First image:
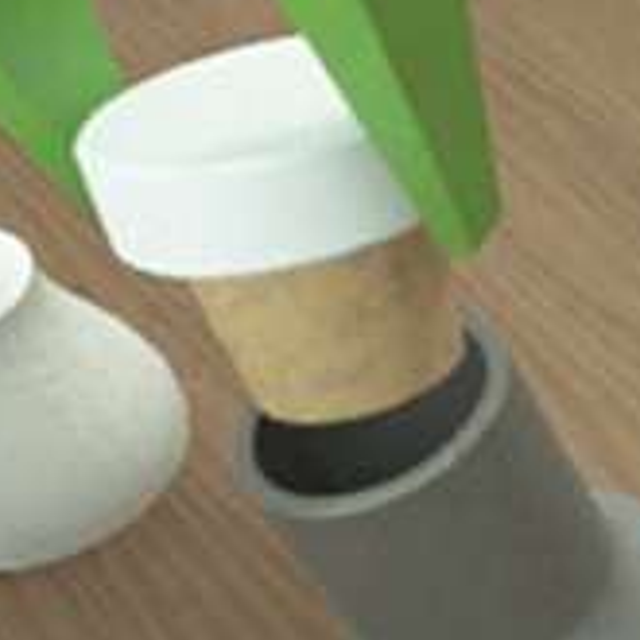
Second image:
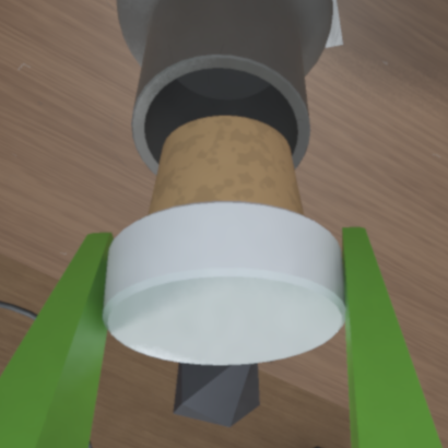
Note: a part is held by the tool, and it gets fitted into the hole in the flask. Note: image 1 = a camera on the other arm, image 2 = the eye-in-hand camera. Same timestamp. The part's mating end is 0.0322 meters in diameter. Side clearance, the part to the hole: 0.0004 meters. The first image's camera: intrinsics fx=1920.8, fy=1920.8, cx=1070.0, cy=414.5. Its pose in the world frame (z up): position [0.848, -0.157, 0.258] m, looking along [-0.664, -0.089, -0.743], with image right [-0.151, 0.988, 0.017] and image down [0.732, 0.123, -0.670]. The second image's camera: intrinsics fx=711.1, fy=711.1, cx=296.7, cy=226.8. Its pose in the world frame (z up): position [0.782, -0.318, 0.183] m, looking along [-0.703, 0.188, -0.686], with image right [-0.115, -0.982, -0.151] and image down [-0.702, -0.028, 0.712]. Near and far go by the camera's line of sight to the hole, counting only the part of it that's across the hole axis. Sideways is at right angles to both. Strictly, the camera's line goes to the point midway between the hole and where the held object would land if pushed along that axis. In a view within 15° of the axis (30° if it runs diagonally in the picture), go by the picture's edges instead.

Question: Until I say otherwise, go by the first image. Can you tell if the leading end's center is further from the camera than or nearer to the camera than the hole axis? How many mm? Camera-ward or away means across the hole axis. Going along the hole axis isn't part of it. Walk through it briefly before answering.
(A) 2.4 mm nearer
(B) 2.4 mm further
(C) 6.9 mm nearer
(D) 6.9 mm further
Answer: The first image: leading end at [360, 368], hole at [370, 404]
The second image: leading end at [226, 156], hole at [221, 134]
Let g be the gap along the axis, d the offset away from the first image's camera, and s the offset to the right in the first image
s ≈ 1.5 mm
In the first image it looks 4.7 mm out along the axis: 0.8 g + 0.6 d = 4.7
In the second image it looks 1.2 mm across the axis (right is positive): 0.84 d - 0.55 s = 1.2
Solving: g = 4.1 mm, d = 2.4 mm
Answer: B
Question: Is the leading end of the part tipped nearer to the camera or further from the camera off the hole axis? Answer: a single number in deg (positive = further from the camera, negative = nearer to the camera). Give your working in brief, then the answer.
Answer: If it were straight, the part would be seen about 54° from end-on
It's seen about 65° from end-on
Its tail end leans 65 - 54 = 11° further from the camera, so its leading end points nearer to the camera
Answer: -11
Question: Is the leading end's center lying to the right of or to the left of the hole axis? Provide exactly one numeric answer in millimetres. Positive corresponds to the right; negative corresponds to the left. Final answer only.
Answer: +1.5
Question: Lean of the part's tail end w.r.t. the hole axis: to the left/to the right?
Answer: right
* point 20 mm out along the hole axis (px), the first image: [298, 297]
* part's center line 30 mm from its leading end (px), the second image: [226, 283]
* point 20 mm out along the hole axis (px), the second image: [219, 196]
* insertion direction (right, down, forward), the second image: [-0.05, -0.69, 0.72]
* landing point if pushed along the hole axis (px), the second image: [227, 144]
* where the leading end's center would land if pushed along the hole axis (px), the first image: [374, 388]
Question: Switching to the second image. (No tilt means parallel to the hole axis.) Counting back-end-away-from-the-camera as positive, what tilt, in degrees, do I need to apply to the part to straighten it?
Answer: -16 degrees
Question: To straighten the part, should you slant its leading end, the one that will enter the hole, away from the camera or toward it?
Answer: away
